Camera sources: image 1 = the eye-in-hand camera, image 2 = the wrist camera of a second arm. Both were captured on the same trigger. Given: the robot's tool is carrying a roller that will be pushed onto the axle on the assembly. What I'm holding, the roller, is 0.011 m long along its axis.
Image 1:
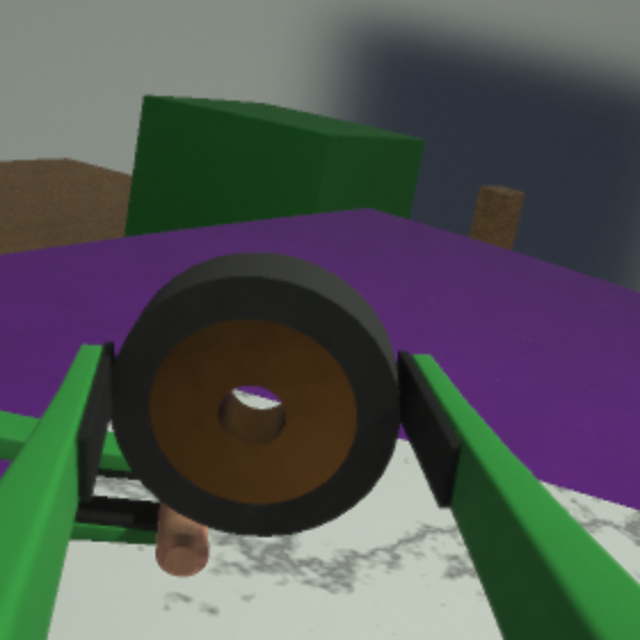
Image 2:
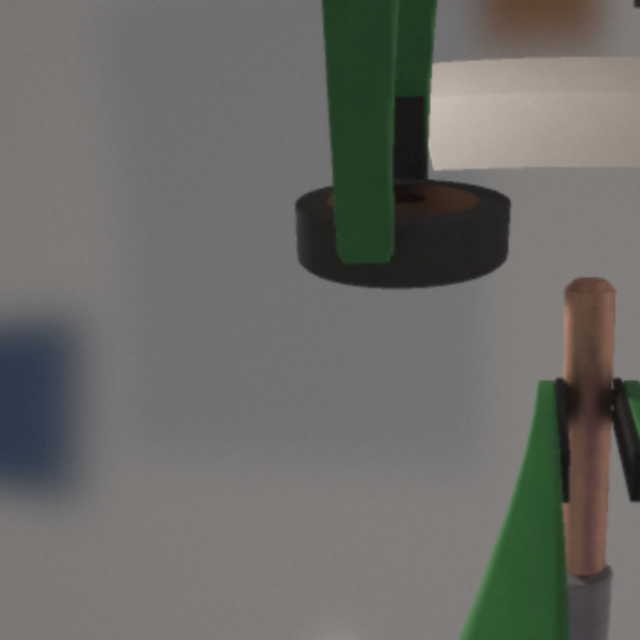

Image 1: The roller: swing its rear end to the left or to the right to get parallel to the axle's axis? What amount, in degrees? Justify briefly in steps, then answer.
Leading end at (260, 380)
10 mm back along its center line: (252, 414)
If it were straight, that would be at (265, 410)
The difference has a component of 12.5 px to the left
At about 7.66 px/mm, that's 12.5 / 7.66 = 1.6 mm
Its rear end leans asin(1.6 / 10) = 9° that way, so its leading end points to the right
Final answer: 9° right
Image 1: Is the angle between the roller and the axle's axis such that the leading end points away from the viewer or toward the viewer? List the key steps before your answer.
If it were straight, the roller would be seen about 23° from end-on
It's seen about 27° from end-on
Its rear end leans 27 - 23 = 4° away from the viewer, so its leading end points toward the viewer
Final answer: toward
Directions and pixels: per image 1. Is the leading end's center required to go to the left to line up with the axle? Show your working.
Leading end at (260, 380), axle at (181, 561)
Gap along the axis ≈ 3.3 mm
Pushed straight on, it lands at (259, 371)
Its miss has a component of 82.8 px to the right
Scale that way ≈ 6.6 px/mm
Offset = 82.8 / 6.6 = 12.5 mm
Final answer: yes
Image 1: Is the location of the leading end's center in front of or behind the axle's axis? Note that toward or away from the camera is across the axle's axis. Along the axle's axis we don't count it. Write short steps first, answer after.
Image 1: leading end at (260, 380), axle at (181, 561)
Image 2: leading end at (402, 255), axle at (590, 279)
Let g be the gap along the axis, d the offset away from image 1's camera, and s the offset to the right in image 1
s ≈ 12.5 mm
In image 1 it looks -25.5 mm out along the axis: 0.57 g + 0.82 d - 0.06 s = -25.5
In image 2 it looks 4.3 mm out along the axis: 0.99 g + 0.03 d + 0.16 s = 4.3
Solving: g = 3.3 mm, d = -32.5 mm
Final answer: in front
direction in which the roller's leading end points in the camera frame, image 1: [0.18, -0.42, 0.89]
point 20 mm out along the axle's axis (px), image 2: (591, 161)
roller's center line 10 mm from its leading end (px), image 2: (403, 202)
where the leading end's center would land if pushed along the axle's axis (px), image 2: (403, 273)
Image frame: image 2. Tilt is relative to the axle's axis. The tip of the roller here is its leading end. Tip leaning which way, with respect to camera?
Away from the camera.
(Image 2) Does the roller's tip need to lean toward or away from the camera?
It needs to lean toward the camera.
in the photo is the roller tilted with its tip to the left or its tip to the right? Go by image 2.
left
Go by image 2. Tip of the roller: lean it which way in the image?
Right
